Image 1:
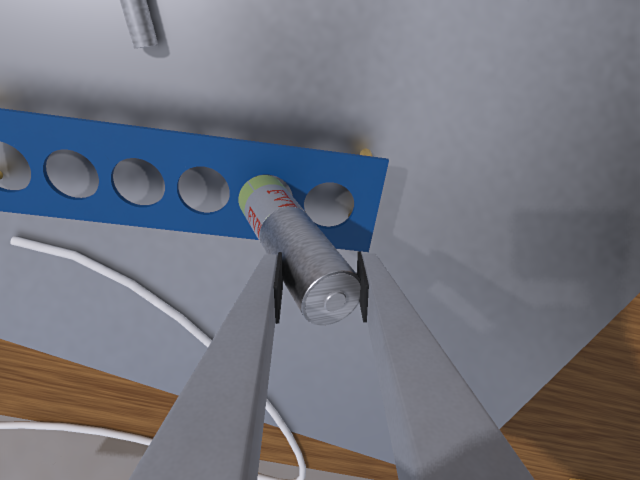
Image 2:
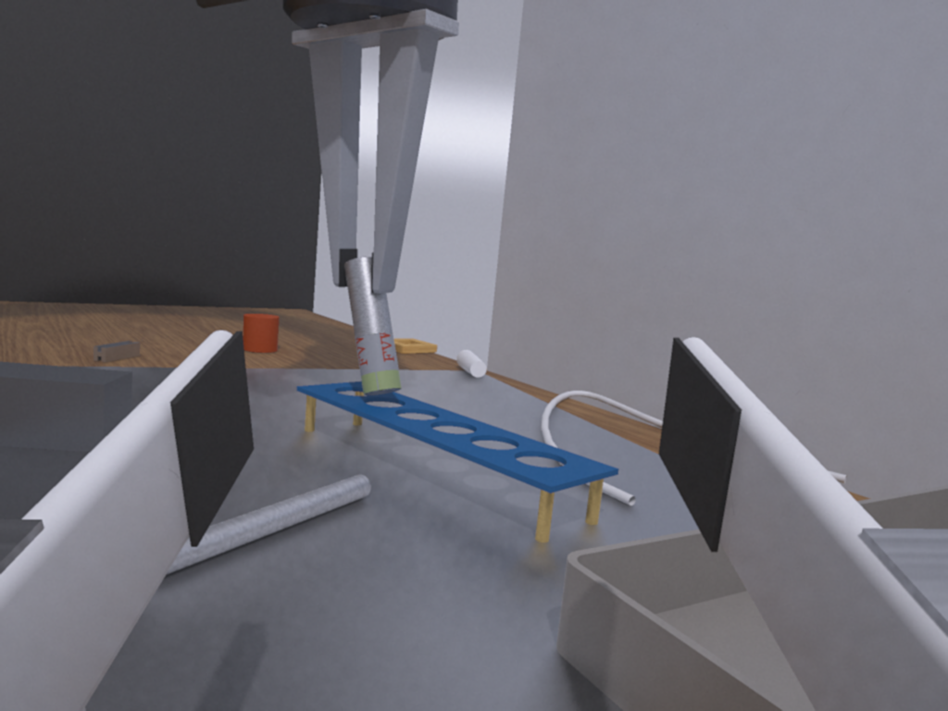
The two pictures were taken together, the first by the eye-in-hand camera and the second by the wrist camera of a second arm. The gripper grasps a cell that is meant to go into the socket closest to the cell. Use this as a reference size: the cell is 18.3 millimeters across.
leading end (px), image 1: (261, 197)
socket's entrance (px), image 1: (267, 198)
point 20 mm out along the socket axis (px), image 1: (262, 221)
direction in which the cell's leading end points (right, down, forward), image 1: [-0.40, -0.50, 0.77]
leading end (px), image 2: (382, 392)
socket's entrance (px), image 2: (384, 402)
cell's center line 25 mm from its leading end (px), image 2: (374, 341)
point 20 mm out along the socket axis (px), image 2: (387, 361)
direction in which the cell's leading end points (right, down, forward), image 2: [0.17, 0.98, -0.13]
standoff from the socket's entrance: 5.5 mm
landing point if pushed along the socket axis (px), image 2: (381, 403)
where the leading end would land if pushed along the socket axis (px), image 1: (263, 191)

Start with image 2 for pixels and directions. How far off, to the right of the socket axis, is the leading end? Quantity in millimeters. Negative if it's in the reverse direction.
-1.2

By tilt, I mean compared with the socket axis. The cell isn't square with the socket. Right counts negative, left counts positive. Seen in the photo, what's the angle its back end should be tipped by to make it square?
-13°

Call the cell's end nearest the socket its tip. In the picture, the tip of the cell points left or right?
right

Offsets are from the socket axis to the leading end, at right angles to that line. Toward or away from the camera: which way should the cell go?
Away from the camera

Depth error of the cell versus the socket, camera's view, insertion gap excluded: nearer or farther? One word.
nearer

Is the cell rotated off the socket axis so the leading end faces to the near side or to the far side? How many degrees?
19° to the near side
